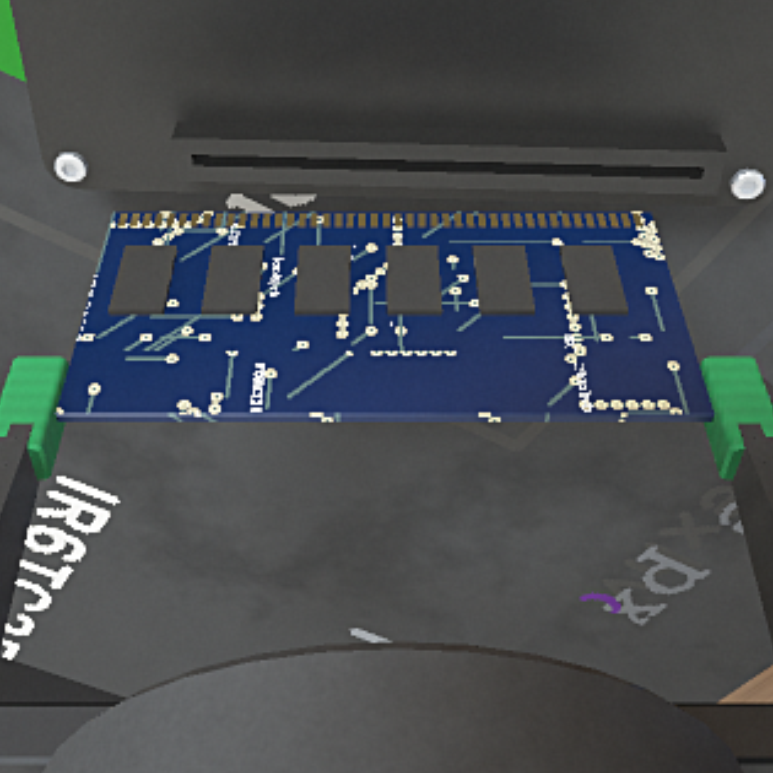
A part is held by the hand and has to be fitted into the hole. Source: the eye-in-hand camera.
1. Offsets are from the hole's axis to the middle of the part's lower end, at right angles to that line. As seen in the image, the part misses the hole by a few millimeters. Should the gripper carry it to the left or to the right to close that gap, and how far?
To the right, 11 mm
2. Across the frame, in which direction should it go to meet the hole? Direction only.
right
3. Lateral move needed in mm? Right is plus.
11 mm
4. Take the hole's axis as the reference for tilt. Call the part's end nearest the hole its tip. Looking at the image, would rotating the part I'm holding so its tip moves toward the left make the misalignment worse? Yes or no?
Yes
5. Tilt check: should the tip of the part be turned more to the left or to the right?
right
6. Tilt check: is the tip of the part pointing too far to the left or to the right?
left
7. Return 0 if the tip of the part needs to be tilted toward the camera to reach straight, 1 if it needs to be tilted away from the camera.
1
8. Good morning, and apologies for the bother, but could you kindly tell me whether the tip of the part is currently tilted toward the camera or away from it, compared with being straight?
Toward
